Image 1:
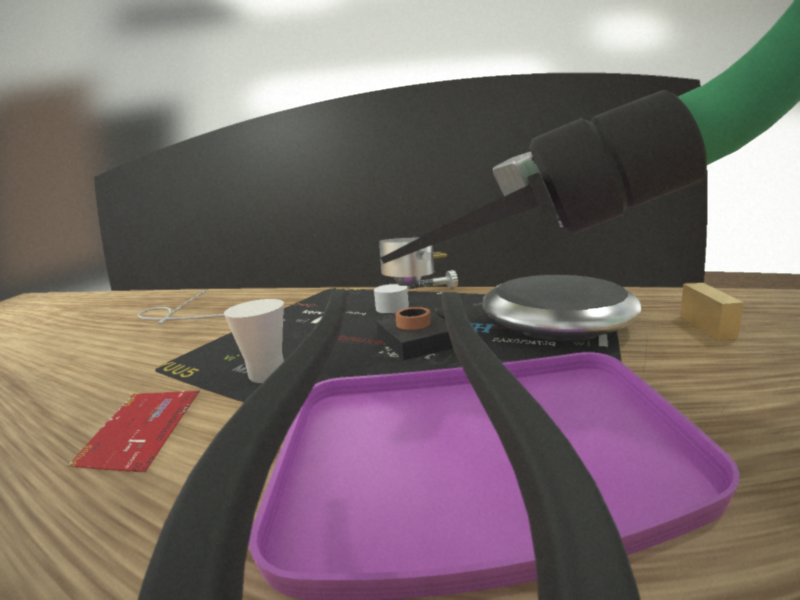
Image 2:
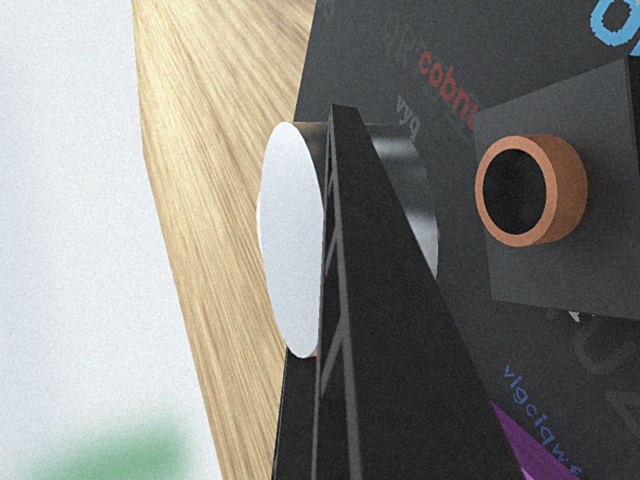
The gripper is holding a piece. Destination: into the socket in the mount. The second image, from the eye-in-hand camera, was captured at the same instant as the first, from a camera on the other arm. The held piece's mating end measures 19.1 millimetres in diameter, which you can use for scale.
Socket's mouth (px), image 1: (412, 312)
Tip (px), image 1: (408, 284)
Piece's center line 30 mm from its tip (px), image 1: (405, 241)
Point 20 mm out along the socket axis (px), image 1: (410, 285)
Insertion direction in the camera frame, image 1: [0.08, 0.96, 0.27]
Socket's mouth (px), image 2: (512, 192)
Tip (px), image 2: (419, 229)
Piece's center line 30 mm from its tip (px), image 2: (292, 240)
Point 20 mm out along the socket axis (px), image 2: (439, 200)
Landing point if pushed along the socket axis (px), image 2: (501, 218)
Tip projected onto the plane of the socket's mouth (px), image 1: (410, 315)
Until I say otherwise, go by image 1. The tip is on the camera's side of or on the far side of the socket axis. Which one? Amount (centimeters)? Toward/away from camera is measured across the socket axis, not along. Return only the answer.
Camera's side, 0.70 cm
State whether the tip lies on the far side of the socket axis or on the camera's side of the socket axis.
Camera's side
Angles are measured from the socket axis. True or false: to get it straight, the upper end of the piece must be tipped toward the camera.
True
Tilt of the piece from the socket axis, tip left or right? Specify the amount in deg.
Left, 1°
